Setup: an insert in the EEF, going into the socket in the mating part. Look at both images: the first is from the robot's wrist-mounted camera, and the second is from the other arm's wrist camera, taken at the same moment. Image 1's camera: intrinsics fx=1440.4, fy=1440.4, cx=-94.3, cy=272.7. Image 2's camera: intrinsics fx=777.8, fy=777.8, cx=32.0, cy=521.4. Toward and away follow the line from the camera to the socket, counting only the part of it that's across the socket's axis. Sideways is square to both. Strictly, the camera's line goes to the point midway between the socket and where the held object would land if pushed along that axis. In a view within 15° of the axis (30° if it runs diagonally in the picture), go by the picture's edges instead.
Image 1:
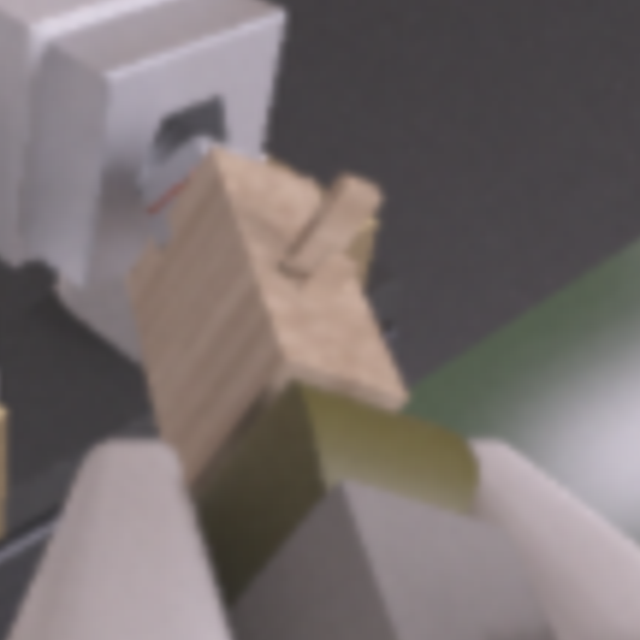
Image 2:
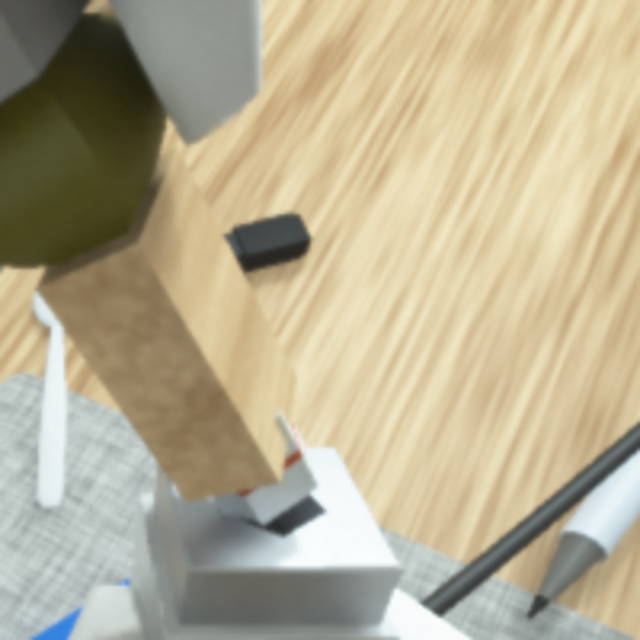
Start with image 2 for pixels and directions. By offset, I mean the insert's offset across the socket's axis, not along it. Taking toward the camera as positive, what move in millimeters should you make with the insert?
-2 mm

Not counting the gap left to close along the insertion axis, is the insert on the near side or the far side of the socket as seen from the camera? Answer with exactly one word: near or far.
near

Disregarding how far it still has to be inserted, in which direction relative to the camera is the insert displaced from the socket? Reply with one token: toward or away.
toward

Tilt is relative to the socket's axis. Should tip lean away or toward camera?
toward

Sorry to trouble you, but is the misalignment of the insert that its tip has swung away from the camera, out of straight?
Yes

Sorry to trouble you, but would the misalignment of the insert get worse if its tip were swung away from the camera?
Yes

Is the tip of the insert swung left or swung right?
It's swung right.

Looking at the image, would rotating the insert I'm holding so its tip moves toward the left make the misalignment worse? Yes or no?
No

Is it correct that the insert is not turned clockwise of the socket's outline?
No

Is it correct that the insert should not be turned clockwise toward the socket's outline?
Yes
